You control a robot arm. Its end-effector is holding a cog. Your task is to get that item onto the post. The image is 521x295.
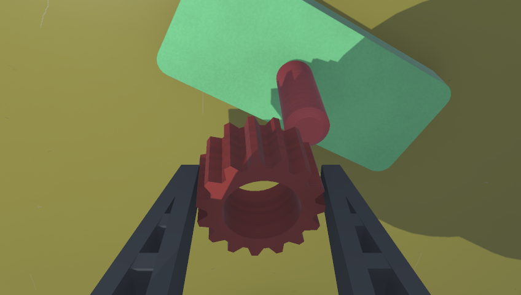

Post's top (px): (308, 131)
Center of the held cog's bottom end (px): (256, 165)
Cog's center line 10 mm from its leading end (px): (259, 191)
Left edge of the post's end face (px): (292, 133)
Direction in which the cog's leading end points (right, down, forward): [-0.08, -0.57, 0.82]
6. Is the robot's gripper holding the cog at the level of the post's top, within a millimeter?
No
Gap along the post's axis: 16 mm
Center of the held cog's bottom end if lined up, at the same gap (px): (316, 165)
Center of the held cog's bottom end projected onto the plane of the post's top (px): (255, 130)
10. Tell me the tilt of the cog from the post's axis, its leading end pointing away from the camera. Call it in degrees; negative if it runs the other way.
-1
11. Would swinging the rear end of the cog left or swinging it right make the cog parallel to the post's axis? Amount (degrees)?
Left, 2°
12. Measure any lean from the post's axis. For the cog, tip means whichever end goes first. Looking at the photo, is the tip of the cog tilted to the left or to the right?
To the left.
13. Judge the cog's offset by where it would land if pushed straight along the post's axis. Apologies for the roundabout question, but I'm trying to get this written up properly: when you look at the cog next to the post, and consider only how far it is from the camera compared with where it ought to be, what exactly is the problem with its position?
It's too close to the camera
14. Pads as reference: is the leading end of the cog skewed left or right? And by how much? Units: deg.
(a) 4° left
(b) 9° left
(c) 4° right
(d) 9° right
a
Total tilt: 2°
